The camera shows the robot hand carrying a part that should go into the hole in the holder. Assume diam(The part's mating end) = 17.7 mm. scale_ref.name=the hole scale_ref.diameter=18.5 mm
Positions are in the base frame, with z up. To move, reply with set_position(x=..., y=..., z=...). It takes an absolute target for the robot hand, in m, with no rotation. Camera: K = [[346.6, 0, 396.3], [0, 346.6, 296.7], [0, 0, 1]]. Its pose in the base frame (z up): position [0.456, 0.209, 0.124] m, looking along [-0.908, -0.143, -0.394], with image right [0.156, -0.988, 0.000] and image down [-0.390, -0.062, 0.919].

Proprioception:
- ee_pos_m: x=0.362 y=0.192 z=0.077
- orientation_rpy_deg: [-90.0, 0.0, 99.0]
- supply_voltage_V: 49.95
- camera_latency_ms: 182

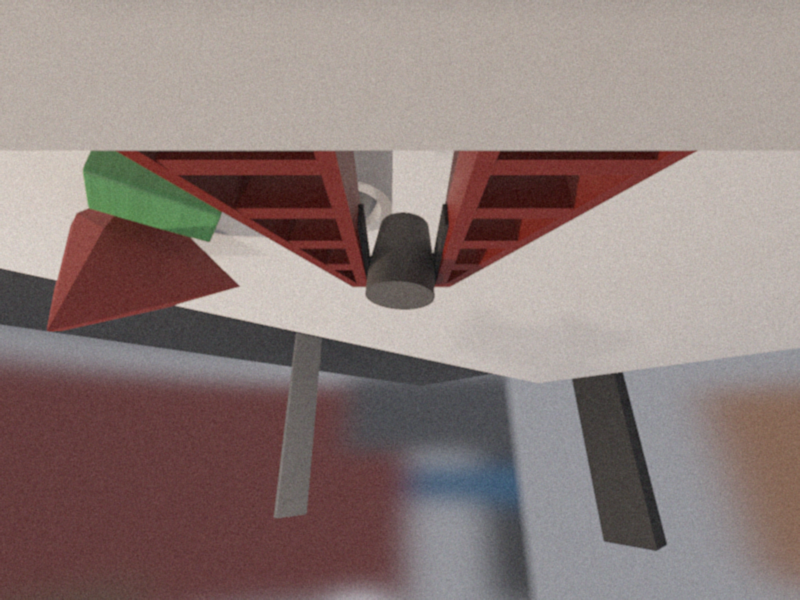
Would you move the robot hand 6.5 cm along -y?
set_position(x=0.362, y=0.127, z=0.077)
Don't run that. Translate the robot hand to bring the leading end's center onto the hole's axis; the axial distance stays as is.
set_position(x=0.359, y=0.208, z=0.077)
